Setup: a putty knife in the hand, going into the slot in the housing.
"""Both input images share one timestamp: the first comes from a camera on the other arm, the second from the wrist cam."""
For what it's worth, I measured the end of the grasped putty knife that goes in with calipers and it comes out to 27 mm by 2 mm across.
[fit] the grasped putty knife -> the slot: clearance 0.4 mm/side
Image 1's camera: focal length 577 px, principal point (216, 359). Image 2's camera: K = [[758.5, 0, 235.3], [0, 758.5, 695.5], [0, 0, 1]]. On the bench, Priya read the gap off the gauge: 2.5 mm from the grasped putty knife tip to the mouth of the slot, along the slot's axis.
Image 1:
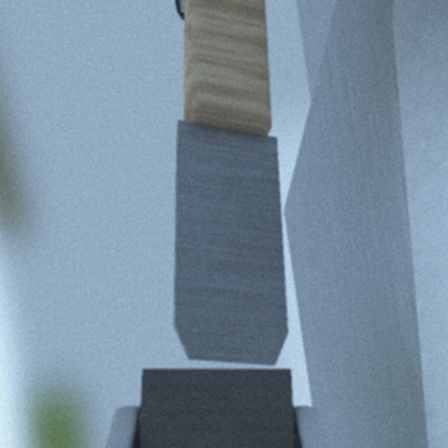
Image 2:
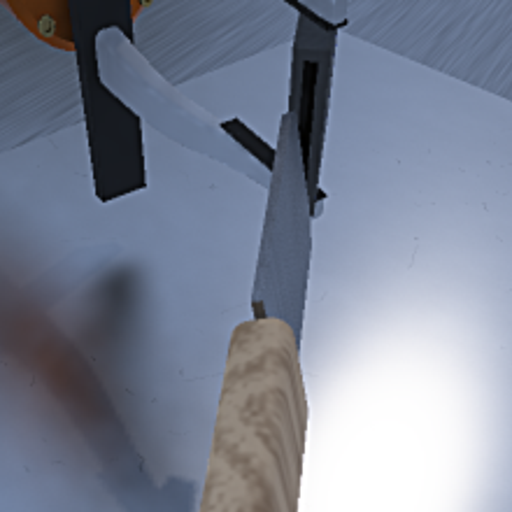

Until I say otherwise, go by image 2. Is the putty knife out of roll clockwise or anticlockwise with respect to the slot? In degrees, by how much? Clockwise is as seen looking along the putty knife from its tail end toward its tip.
14° anticlockwise

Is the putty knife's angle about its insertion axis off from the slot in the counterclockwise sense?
Yes.

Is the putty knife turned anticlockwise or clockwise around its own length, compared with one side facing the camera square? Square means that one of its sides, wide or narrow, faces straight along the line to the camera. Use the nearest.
anticlockwise

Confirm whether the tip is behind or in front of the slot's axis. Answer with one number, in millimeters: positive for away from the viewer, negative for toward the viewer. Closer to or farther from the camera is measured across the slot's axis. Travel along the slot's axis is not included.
4

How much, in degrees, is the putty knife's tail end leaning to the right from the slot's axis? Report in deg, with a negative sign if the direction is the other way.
1

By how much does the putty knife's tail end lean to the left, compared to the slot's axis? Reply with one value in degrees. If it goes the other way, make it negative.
-1

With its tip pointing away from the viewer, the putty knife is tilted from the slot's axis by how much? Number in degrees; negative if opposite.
1

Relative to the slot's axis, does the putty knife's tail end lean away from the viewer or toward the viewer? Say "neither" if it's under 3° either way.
neither
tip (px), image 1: (232, 362)
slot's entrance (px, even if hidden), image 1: (216, 372)
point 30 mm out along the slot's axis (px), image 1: (216, 254)
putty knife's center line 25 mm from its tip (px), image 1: (230, 264)
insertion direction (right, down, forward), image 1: [0.00, 0.94, -0.33]
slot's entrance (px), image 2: (303, 139)
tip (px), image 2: (300, 163)
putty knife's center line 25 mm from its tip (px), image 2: (291, 234)
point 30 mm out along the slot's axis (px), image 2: (289, 225)
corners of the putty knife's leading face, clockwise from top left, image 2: (290, 111), (295, 110), (309, 210), (305, 211)
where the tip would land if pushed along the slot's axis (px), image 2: (301, 157)
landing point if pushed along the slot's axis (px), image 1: (232, 372)

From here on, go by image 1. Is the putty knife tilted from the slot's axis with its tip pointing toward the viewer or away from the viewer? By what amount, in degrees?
1° toward
